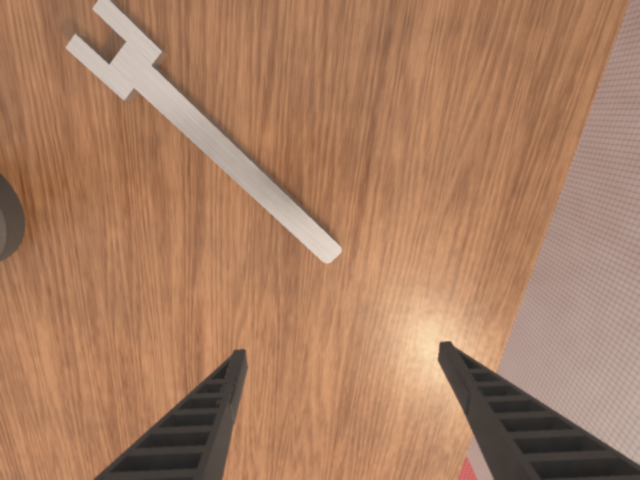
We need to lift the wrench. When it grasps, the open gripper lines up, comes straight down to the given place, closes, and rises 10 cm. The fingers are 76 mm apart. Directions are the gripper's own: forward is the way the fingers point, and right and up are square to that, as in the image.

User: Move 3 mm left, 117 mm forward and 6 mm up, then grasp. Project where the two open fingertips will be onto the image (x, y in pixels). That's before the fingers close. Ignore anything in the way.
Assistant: [270, 240] and [377, 236]

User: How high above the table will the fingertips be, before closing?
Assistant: 18 mm

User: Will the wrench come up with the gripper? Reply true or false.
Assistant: false

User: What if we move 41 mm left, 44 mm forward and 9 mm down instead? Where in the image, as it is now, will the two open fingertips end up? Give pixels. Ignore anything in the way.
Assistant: [185, 318] and [330, 312]

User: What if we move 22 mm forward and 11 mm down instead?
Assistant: [256, 344] and [418, 338]

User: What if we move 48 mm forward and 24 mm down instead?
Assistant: [266, 334] and [403, 329]

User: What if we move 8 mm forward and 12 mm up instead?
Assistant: [247, 319] and [433, 312]

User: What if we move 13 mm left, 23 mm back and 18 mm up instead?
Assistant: [187, 362] and [427, 352]

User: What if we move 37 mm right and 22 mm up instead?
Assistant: [339, 307] and [539, 300]

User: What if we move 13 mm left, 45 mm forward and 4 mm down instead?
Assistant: [236, 307] and [382, 302]
